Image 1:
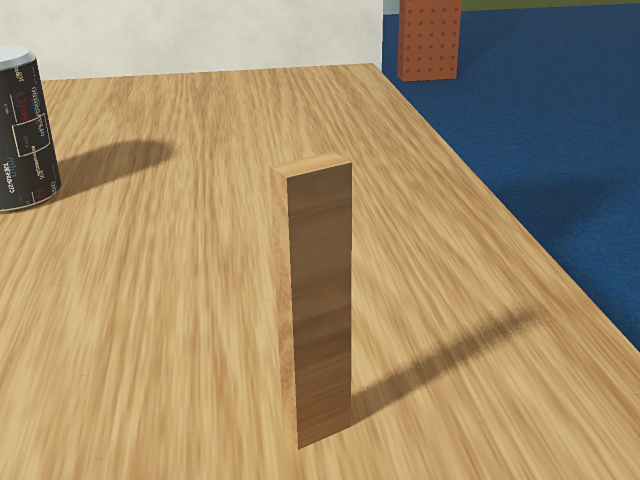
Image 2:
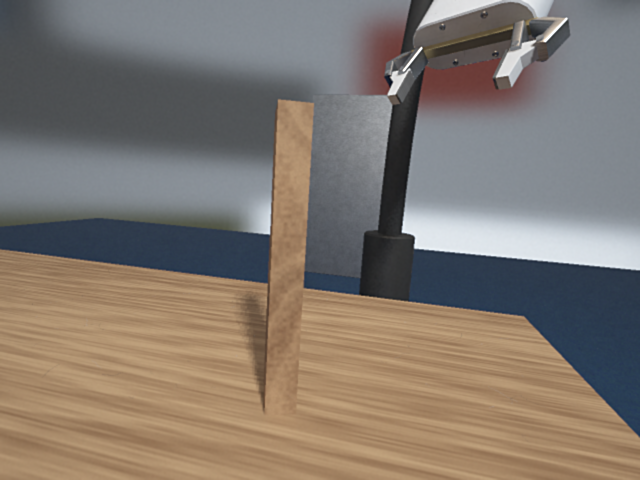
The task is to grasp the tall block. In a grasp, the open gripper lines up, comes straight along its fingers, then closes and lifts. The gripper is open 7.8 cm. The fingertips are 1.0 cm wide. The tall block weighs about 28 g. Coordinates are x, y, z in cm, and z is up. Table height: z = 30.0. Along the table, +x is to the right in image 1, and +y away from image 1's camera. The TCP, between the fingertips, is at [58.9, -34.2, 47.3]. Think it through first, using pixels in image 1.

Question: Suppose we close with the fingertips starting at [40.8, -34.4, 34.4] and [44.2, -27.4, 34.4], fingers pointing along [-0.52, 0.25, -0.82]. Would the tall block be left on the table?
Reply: Open fingertips: [276, 425] and [360, 316]
Their height above the table: 4.4 cm
Way in: clear.
The fingers overlap it by 1.6 cm from their tips.
They meet a corner or a slope.
That's too steep for friction to hold.
Answer: Yes.
